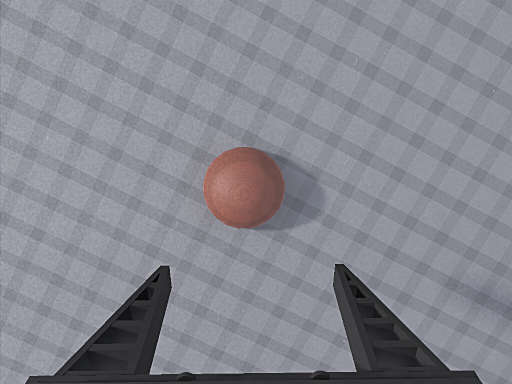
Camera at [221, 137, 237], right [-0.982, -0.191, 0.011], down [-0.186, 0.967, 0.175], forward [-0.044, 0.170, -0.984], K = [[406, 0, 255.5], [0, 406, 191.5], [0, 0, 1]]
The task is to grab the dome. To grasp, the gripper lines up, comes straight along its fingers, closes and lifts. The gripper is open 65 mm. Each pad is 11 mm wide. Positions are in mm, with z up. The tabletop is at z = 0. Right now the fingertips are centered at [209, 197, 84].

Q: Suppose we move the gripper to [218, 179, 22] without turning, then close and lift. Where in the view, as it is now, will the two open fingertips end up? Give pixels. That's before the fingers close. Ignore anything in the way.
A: [182, 199] and [302, 198]

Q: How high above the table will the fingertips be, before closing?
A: 22 mm

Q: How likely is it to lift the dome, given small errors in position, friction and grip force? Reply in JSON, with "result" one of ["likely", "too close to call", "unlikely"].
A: {"result": "unlikely"}

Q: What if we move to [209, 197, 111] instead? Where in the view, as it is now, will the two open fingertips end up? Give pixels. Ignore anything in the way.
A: [155, 307] and [349, 304]

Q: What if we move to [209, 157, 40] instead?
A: [201, 165] and [333, 164]

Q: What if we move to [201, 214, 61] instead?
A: [191, 294] and [331, 293]

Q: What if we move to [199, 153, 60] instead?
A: [217, 166] and [365, 165]

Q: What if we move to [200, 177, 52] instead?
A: [210, 214] and [348, 213]

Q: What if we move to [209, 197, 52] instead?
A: [183, 251] and [320, 249]
